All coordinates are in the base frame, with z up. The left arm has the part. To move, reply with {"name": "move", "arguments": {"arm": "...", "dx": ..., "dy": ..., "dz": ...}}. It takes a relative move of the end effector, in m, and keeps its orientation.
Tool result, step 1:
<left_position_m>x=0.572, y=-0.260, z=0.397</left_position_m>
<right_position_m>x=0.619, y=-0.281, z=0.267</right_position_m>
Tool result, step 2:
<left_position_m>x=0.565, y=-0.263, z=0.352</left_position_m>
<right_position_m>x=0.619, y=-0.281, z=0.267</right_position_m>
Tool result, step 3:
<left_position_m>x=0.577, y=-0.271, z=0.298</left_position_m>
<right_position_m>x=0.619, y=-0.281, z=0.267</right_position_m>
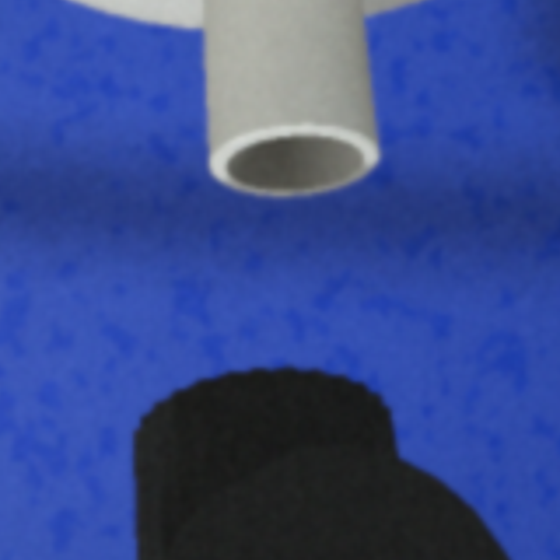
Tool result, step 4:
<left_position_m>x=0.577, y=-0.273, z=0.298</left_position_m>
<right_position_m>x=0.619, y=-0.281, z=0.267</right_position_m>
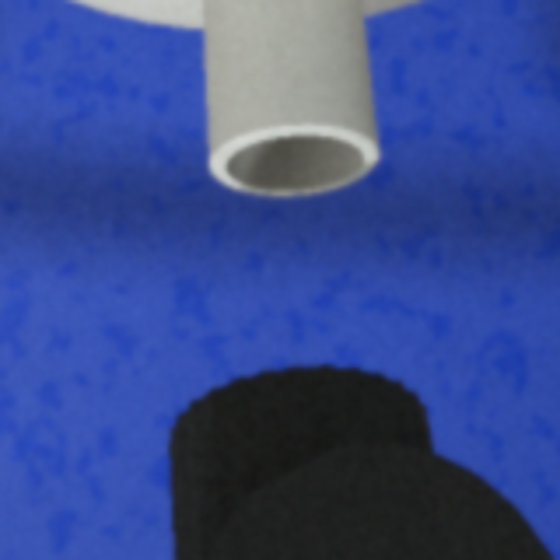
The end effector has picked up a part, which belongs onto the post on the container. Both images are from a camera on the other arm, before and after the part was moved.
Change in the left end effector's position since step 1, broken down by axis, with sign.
x=0.005, y=-0.013, z=-0.099
